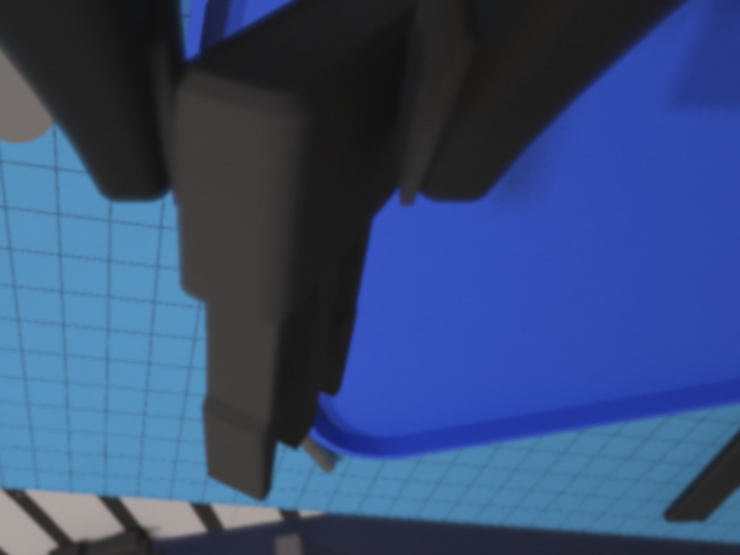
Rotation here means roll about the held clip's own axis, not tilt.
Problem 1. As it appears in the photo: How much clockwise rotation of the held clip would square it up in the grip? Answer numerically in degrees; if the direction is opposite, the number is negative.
-30
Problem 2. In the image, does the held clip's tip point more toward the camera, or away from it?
Away
